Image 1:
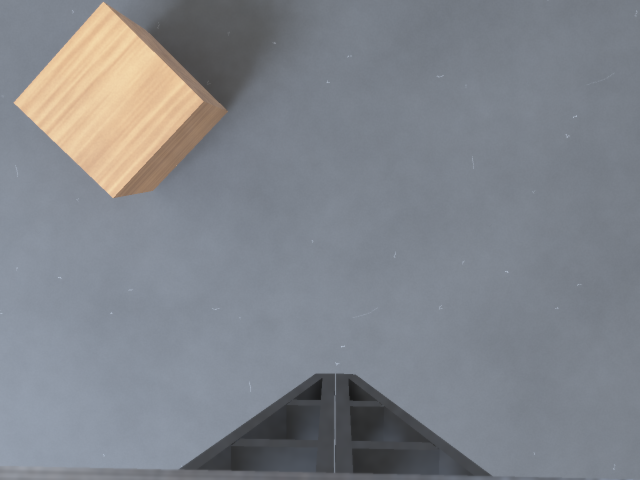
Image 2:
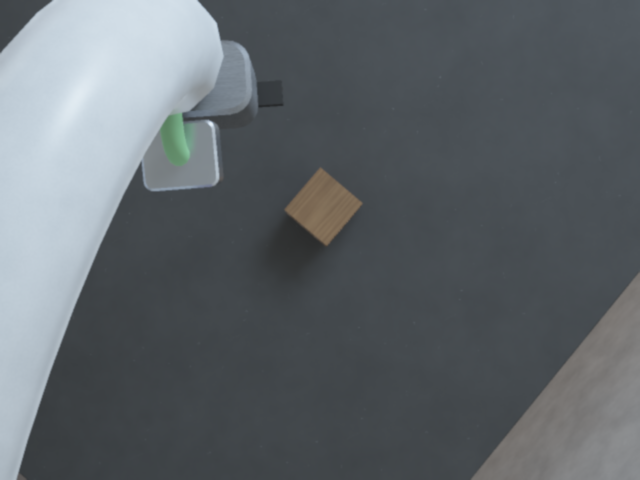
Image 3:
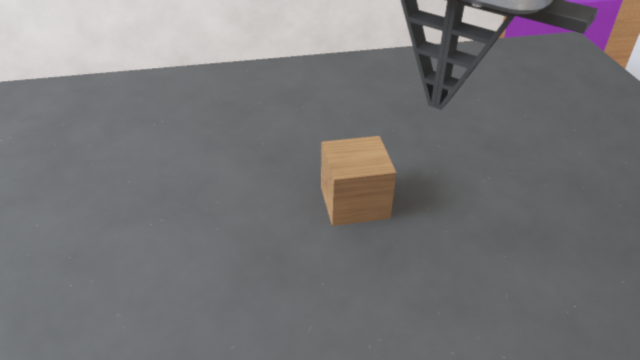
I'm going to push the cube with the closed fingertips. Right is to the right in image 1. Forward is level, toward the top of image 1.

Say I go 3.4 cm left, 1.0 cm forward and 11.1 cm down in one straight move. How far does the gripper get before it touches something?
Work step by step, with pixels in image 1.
Path of the gripper's tip: (335, 398) to (246, 258)
Height above the table: 17.6 cm to 6.5 cm
Nothing is in the way.
Answer: All the way
